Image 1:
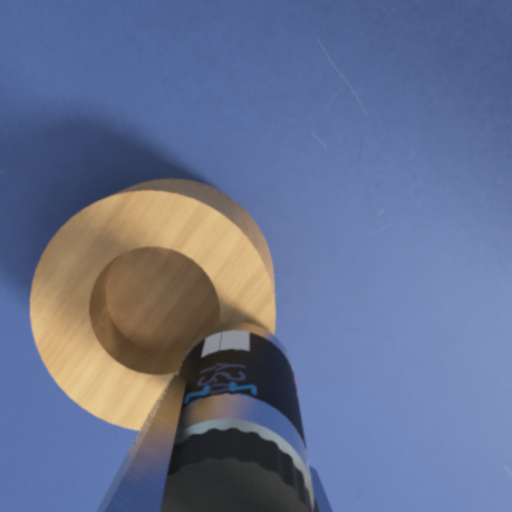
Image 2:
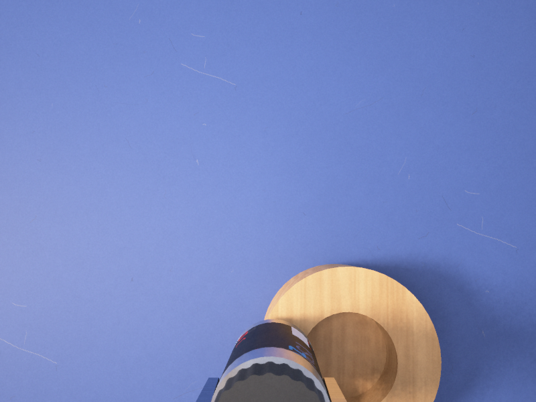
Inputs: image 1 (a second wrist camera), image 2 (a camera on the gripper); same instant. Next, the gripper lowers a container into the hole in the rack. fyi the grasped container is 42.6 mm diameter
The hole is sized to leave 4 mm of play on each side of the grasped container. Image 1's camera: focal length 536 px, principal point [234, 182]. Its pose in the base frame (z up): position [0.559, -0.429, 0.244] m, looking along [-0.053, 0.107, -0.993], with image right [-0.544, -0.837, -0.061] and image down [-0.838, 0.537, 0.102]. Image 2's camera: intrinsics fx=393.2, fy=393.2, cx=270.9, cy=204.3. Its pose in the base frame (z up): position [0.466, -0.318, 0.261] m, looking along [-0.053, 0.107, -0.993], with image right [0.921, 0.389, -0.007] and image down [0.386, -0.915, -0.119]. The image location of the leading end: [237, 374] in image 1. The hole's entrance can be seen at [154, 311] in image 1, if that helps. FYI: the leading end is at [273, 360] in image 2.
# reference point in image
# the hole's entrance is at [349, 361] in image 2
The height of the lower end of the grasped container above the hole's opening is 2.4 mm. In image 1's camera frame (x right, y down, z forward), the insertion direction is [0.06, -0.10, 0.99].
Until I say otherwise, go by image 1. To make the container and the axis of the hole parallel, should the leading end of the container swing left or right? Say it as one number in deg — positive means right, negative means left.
1
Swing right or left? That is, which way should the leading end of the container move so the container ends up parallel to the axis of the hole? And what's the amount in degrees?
1 deg right
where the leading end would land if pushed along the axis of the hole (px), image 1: [237, 371]
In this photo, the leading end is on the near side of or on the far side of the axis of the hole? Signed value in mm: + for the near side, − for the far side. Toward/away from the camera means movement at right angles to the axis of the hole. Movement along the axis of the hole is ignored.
-12.1
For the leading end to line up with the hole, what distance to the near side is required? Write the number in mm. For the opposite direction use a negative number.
12.1
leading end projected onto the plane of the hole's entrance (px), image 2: [273, 359]
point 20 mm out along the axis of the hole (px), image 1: [142, 331]
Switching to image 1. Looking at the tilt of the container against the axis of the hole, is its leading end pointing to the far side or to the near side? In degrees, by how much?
1 deg to the far side
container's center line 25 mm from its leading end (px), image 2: [272, 376]
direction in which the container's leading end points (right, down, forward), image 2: [0.02, 0.10, 1.00]
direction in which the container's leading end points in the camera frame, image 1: [0.04, -0.09, 1.00]
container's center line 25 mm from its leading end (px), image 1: [234, 408]
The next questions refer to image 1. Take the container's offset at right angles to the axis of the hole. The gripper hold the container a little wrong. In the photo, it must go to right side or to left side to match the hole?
Left side
